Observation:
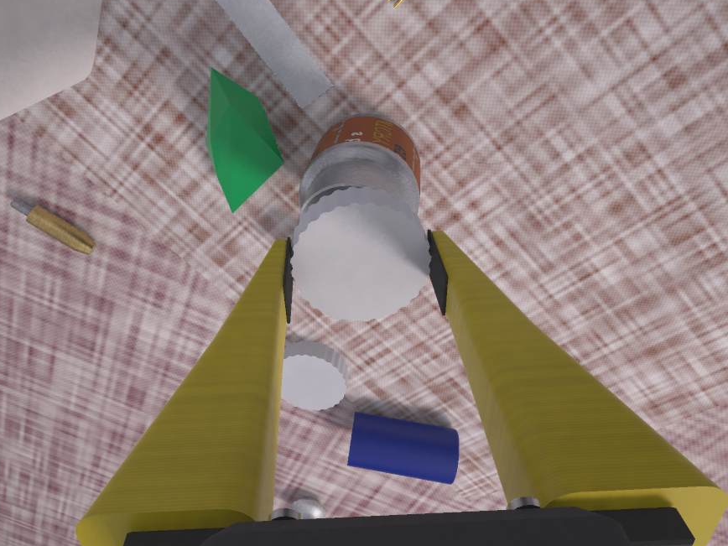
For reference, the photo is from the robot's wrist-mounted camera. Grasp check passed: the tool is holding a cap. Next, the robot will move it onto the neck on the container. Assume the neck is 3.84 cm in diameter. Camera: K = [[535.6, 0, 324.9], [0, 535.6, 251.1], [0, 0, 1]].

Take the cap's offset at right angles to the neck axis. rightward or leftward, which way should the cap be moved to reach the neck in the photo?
leftward
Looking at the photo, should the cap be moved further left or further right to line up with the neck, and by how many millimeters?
Further left, 4 mm
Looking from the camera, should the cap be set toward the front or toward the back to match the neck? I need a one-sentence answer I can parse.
It should be set toward the back.
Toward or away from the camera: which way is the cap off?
Toward the camera
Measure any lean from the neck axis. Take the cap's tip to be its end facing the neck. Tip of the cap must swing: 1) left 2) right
2
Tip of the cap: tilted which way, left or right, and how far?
9° to the left
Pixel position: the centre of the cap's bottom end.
(358, 247)
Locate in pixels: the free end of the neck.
(350, 233)
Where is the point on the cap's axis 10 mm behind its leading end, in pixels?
(360, 263)
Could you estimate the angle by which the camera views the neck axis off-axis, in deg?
31
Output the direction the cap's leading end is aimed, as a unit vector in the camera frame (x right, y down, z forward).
[-0.01, -0.51, 0.86]
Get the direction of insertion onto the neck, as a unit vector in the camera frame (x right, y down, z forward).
[0.16, -0.52, 0.84]
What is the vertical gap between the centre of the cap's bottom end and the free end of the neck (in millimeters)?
13
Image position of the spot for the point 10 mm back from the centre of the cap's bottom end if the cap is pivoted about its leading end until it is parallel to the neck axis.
(355, 264)
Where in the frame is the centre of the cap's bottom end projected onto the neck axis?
(345, 253)
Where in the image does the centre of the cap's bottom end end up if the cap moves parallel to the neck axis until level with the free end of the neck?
(362, 228)
